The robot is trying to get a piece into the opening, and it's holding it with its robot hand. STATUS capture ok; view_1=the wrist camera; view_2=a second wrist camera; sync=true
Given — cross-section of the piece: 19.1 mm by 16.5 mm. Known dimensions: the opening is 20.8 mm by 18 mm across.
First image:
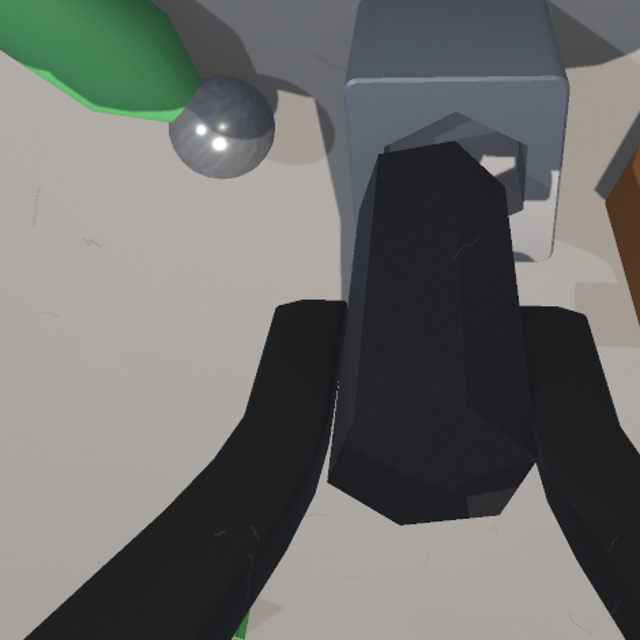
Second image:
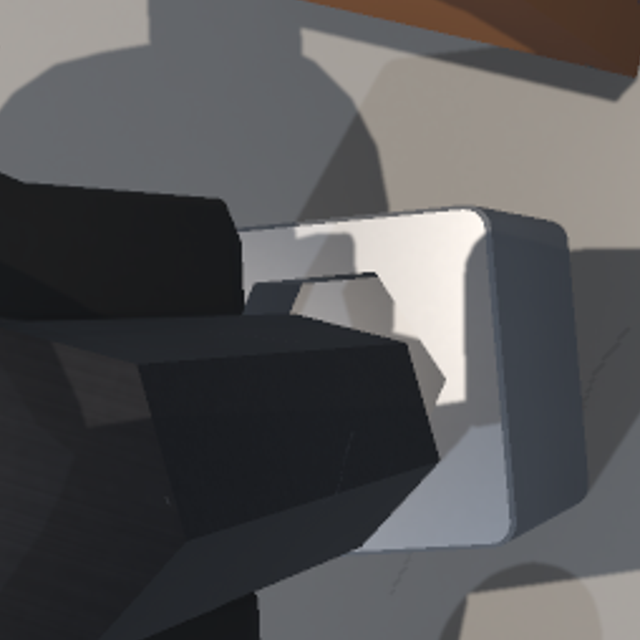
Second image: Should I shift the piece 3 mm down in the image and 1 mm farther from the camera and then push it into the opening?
Not yet. That move goes the wrong way. Twist the piece 18.4° counterclockwise, as seen from its back end. Shift the piece 3 mm up in the image and 1 mm farther from the camera. Then push it straight in.

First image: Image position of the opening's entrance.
(455, 179)

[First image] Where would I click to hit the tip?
(430, 199)

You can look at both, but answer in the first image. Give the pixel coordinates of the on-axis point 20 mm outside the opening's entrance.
(460, 291)

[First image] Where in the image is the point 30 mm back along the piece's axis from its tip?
(430, 395)

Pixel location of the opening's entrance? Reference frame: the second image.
(323, 389)

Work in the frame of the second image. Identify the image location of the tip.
(327, 430)

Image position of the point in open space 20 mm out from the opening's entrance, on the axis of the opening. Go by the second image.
(196, 407)

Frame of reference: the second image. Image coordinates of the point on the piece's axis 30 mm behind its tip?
(110, 476)

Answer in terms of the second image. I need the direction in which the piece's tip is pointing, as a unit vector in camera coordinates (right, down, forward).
[0.18, -0.03, 0.98]

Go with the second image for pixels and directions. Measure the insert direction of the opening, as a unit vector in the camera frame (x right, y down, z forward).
[0.18, -0.03, 0.98]

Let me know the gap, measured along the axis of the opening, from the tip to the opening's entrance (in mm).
3 mm

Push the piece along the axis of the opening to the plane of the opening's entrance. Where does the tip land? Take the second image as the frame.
(341, 427)

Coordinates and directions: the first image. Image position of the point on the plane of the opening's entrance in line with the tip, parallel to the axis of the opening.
(430, 186)

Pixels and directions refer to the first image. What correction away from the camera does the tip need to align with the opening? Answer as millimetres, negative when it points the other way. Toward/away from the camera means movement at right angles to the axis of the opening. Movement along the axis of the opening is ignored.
-1

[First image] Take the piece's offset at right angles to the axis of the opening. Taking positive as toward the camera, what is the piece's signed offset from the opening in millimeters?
-1 mm
